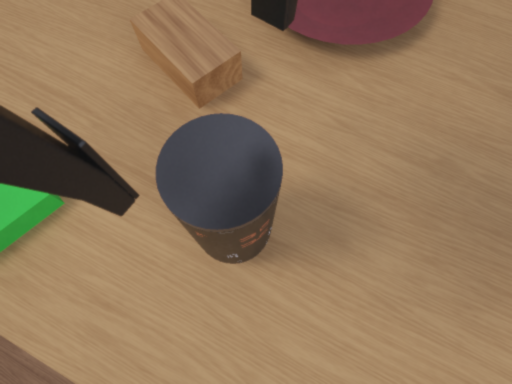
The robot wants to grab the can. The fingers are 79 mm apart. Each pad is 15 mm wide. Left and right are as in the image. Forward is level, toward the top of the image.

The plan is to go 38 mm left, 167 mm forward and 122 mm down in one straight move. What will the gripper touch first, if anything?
Nothing
